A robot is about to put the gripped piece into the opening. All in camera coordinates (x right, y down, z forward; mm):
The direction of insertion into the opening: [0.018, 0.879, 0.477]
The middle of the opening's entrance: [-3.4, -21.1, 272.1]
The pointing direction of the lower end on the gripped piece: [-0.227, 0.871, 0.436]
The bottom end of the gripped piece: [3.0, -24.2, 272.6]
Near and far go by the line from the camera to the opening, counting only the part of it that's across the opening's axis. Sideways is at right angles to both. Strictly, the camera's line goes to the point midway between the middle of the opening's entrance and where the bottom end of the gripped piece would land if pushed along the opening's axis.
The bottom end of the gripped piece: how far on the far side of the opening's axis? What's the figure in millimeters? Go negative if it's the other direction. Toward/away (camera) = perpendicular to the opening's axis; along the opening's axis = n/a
+2
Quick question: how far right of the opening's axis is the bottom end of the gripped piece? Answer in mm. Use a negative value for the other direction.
+6
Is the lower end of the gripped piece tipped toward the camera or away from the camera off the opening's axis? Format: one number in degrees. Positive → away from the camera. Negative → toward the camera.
-1.8
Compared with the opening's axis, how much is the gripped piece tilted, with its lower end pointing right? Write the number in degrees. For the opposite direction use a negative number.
-14.2
